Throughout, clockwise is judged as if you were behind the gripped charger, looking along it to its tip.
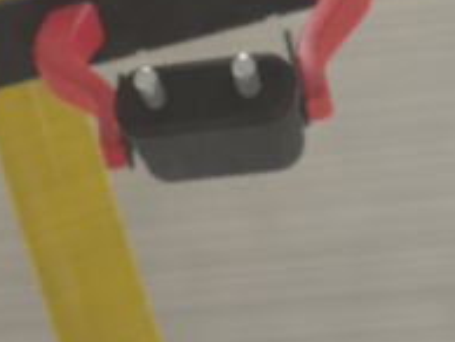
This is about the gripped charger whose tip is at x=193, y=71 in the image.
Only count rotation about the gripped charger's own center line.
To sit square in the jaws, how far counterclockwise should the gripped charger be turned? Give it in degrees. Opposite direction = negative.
-8
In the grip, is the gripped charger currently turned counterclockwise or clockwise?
counterclockwise
